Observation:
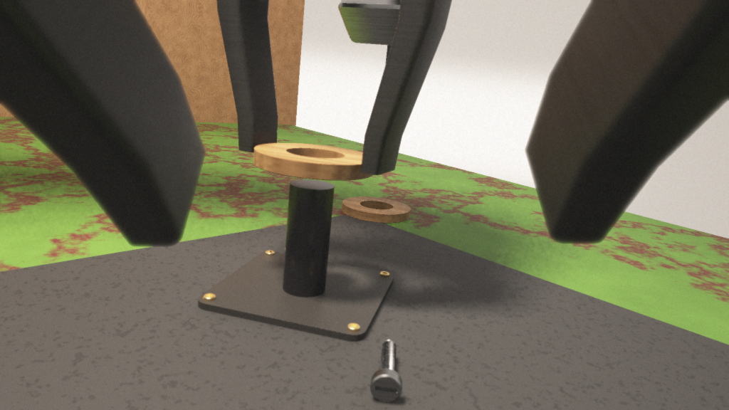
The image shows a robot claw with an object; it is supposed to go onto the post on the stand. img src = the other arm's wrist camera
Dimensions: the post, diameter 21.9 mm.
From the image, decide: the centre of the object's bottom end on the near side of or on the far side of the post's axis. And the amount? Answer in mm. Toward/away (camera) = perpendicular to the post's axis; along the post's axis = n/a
Hard to tell from this view: somewhere between 6.0 mm to the near side and 5.0 mm to the far side. I'd look again from closer, or from another side.
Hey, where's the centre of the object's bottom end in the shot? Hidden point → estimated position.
x=314, y=167
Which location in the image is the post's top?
x=312, y=184
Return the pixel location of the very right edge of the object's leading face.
x=373, y=172
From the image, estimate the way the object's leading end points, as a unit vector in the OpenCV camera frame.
[-0.11, 0.96, 0.24]
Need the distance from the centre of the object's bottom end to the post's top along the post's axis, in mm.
8.3 mm
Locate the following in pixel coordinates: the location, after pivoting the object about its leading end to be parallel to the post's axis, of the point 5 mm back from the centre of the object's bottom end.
x=315, y=157
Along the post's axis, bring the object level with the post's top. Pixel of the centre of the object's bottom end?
x=313, y=183
